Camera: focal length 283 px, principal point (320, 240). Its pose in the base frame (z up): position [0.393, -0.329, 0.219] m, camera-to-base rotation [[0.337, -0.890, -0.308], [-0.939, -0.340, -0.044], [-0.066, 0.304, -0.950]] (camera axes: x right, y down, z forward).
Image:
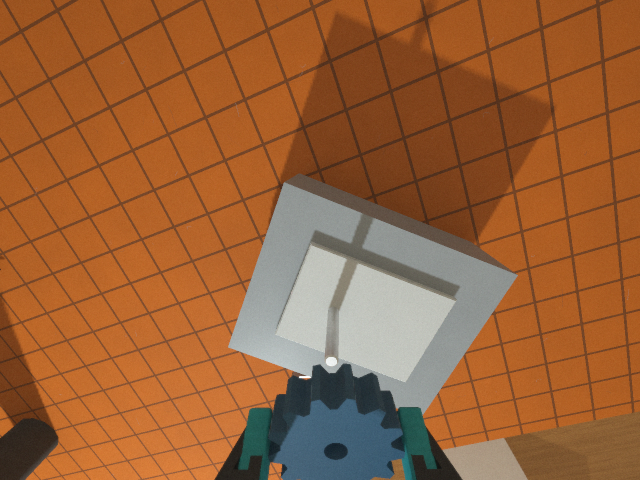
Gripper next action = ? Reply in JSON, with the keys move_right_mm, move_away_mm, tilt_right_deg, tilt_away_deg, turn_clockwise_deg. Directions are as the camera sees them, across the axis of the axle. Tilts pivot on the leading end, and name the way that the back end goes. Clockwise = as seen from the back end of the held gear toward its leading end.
{"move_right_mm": -1.5, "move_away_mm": 9.7, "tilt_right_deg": -3, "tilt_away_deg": -1, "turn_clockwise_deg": 0}

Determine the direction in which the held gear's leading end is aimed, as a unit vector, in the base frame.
[-0.01, 0.06, -1.00]

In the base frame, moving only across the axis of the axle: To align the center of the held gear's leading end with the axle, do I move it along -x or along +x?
-x

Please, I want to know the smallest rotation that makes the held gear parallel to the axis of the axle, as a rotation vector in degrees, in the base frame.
[-3, 0, 0]

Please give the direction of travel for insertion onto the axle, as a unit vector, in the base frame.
[0.00, 0.00, -1.00]

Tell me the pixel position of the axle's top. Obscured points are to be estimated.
(331, 361)

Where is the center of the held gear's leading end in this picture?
(334, 411)

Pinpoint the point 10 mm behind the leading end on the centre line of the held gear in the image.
(335, 444)

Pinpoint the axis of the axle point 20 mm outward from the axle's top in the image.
(329, 401)

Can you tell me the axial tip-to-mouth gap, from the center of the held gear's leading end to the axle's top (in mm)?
32.4 mm

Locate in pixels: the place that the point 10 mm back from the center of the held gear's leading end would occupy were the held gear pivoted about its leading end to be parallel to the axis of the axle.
(333, 443)

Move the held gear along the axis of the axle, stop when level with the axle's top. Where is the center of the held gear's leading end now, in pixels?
(335, 342)

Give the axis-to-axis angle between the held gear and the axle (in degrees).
3.5 degrees
